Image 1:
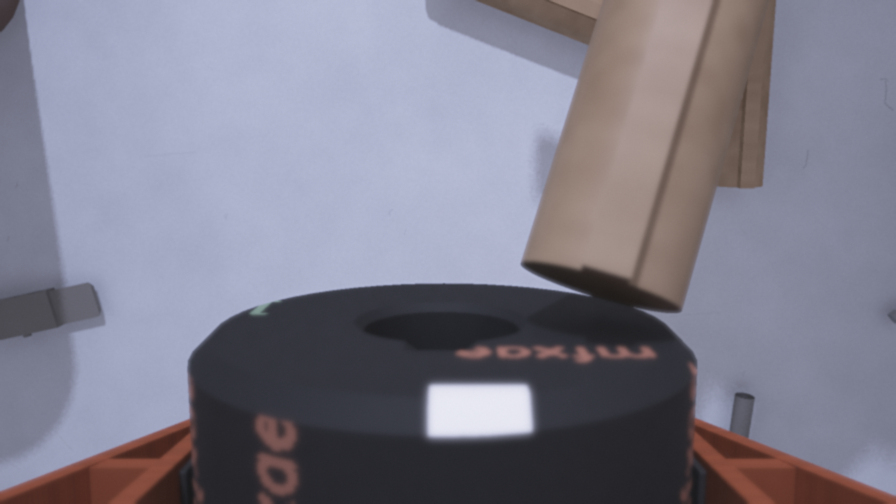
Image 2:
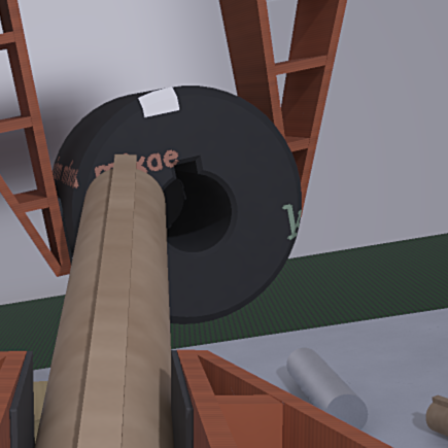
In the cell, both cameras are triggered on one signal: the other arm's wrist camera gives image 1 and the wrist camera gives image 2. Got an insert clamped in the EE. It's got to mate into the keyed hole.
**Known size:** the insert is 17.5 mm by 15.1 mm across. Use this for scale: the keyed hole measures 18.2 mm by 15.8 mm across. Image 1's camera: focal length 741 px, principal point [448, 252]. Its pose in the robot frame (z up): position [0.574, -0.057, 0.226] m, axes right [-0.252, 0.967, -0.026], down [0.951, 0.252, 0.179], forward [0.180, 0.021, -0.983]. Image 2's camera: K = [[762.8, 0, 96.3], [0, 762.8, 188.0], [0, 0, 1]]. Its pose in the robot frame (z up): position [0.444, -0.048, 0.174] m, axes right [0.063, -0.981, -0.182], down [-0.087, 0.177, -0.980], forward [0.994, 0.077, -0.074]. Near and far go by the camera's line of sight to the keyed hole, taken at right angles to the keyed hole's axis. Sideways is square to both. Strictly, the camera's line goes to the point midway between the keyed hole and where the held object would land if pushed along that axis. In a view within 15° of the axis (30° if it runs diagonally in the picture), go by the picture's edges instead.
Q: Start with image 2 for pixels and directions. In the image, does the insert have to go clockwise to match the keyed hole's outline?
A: No.
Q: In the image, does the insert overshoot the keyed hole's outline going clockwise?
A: Yes.
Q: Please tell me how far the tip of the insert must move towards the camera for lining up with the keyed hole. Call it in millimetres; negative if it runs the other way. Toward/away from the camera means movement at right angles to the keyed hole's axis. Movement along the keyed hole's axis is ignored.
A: -15.3
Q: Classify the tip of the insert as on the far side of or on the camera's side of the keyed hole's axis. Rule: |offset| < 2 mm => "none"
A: Camera's side
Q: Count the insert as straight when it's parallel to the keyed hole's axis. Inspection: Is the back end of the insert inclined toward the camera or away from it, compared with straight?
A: The back end is inclined 7° toward the camera.
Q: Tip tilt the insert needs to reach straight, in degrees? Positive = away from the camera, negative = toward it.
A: -7°
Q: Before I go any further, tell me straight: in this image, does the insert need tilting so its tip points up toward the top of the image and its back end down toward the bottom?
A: No
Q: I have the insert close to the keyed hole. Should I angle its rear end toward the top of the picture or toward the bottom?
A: Top
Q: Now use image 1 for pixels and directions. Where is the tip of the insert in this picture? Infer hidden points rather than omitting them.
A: [598, 287]
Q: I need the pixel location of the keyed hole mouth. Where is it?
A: [441, 320]
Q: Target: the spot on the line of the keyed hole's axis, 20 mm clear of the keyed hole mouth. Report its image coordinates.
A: [441, 118]
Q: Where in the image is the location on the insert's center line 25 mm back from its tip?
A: [672, 41]
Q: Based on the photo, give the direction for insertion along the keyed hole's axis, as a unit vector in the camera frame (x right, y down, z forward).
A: [0.00, 0.99, 0.14]
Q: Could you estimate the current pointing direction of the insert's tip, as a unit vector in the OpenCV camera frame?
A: [-0.31, 0.94, -0.12]
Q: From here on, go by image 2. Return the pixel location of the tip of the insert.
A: [124, 204]
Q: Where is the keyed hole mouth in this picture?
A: [195, 213]
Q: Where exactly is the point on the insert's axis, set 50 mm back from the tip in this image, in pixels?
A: [111, 364]
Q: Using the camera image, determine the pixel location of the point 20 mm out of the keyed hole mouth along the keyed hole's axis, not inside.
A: [233, 226]
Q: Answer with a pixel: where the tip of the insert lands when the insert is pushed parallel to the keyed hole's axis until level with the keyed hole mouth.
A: [119, 202]
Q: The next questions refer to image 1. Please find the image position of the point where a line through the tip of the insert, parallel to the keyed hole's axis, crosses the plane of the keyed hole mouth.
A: [597, 334]
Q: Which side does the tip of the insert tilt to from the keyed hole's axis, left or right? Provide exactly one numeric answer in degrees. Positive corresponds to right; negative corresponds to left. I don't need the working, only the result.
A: -16
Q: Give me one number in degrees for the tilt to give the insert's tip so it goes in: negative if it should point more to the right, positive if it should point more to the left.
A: -16°
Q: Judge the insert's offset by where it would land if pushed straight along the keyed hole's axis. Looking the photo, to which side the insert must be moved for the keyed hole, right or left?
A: Left
